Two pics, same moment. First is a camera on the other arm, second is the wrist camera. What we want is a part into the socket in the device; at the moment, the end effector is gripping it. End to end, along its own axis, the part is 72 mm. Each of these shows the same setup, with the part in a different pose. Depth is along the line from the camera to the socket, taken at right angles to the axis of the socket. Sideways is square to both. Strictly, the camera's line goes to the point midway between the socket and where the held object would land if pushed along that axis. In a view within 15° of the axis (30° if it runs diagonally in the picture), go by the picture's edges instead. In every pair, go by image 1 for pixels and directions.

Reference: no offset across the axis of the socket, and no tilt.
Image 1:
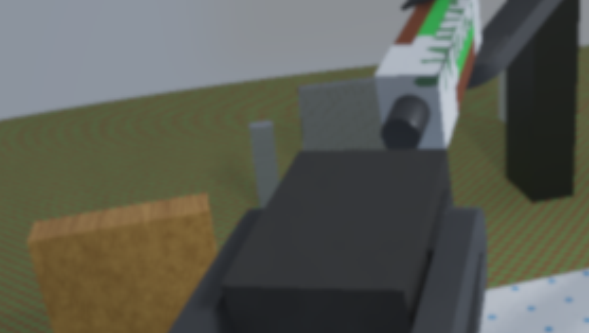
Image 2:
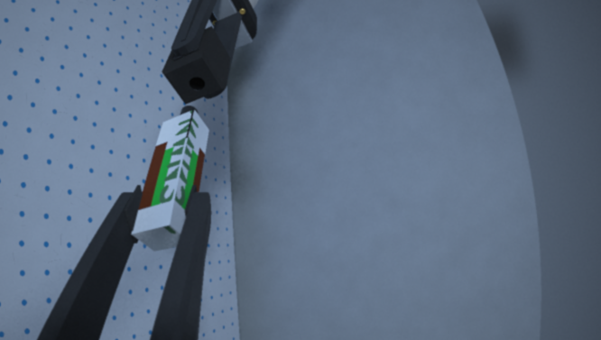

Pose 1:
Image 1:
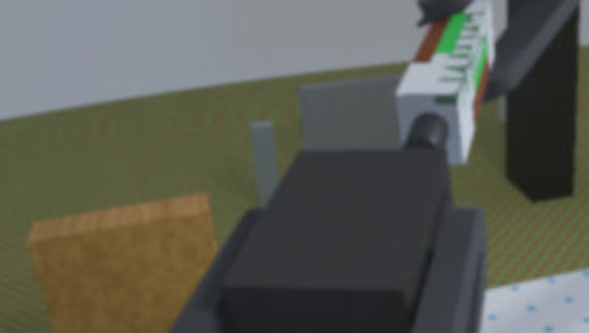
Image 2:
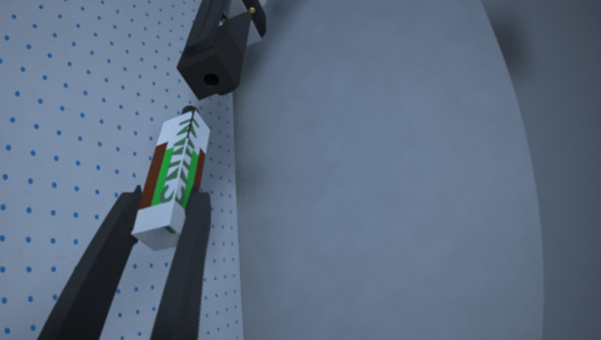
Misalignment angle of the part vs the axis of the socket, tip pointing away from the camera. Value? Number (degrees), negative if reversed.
0
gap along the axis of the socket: 29 mm

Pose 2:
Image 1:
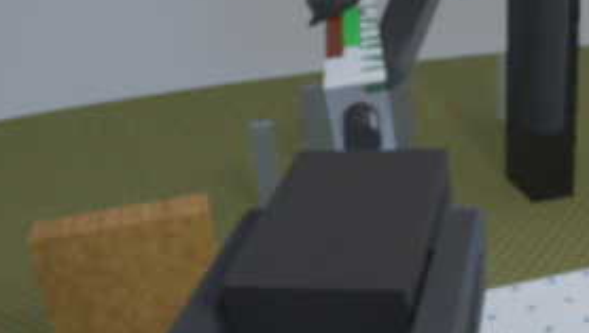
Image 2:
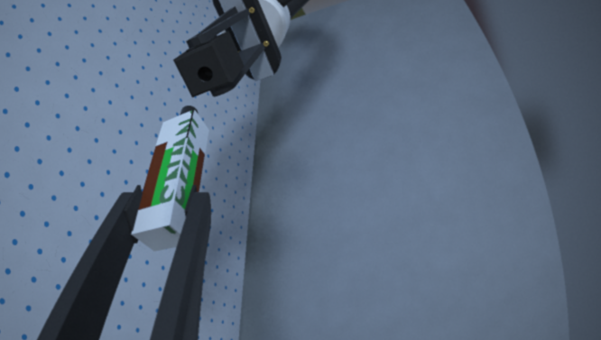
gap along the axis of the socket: 30 mm

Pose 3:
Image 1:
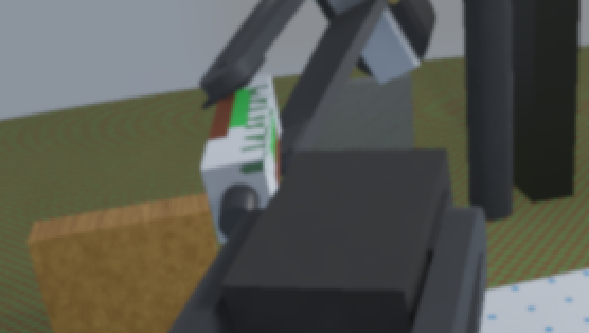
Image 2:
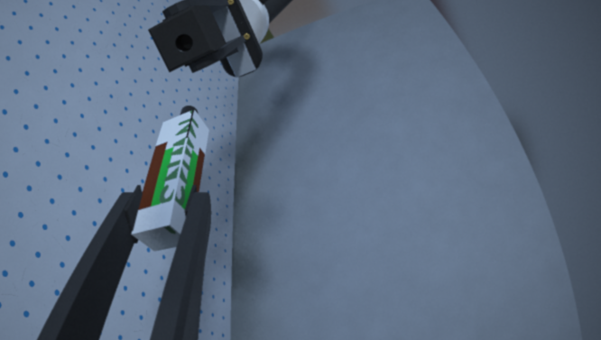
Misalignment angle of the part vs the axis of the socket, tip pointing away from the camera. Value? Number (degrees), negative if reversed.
-16
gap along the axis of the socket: 9 mm
